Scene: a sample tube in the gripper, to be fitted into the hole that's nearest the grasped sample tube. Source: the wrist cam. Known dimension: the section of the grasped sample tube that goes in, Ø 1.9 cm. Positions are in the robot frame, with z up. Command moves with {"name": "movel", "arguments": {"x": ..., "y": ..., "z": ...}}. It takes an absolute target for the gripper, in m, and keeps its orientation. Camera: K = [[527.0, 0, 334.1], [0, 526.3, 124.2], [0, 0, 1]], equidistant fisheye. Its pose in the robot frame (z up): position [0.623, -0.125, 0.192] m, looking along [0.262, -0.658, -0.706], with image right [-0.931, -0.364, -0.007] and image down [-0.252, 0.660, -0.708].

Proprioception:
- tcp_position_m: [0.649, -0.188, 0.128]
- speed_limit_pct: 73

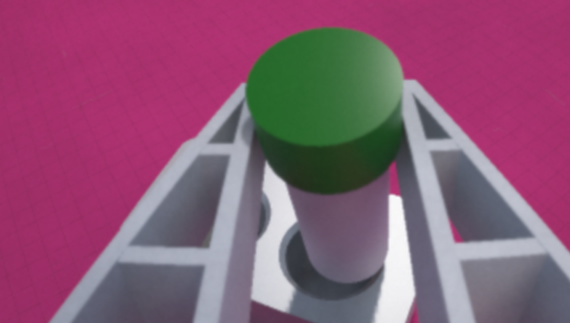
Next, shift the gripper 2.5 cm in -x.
{"name": "movel", "arguments": {"x": 0.624, "y": -0.188, "z": 0.128}}
